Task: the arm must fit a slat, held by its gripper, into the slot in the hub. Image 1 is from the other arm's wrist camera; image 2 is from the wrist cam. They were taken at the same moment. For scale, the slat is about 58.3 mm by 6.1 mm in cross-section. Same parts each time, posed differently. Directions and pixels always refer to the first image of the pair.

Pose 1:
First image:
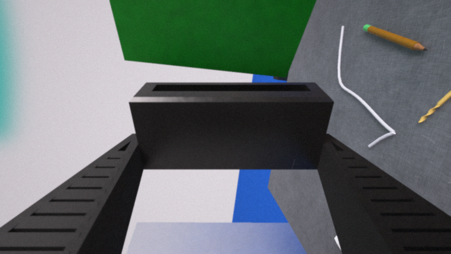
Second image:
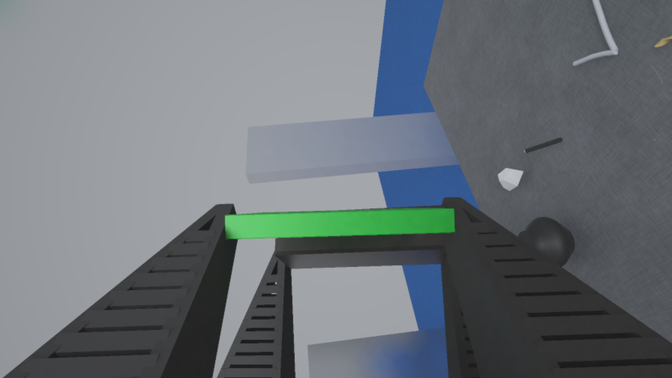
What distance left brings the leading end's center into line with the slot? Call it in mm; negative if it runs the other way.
-8.7

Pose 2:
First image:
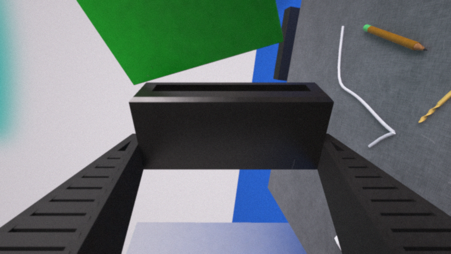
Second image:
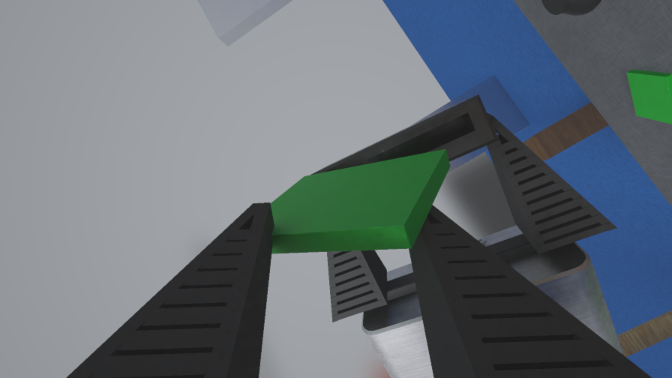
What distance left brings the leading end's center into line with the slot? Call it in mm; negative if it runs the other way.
-10.8

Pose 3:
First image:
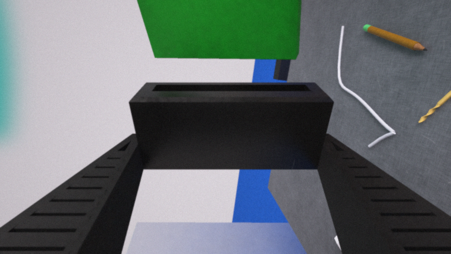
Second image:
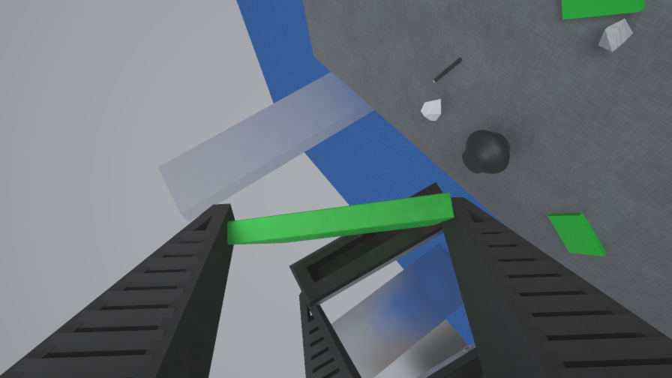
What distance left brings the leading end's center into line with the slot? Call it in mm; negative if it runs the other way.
-4.5

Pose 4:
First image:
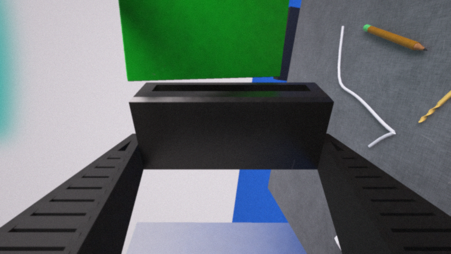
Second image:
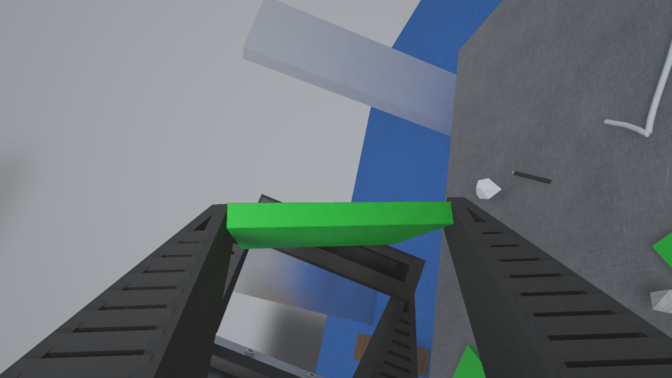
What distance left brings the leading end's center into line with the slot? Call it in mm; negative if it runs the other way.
-7.6

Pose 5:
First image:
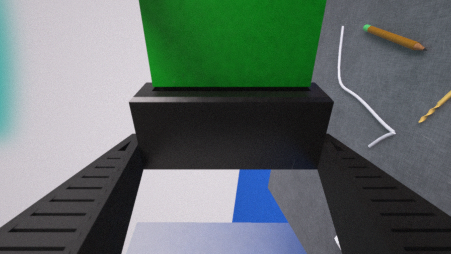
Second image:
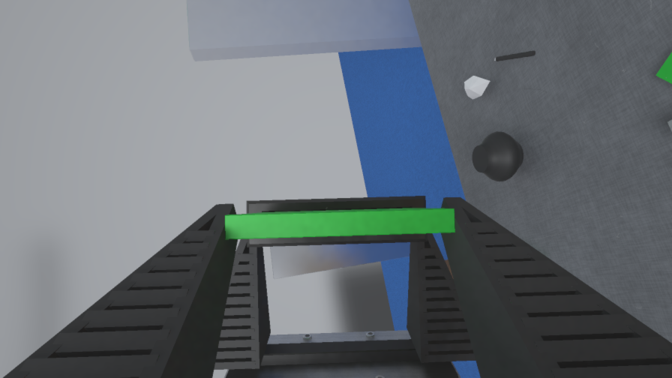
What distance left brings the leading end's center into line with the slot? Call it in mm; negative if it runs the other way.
0.0
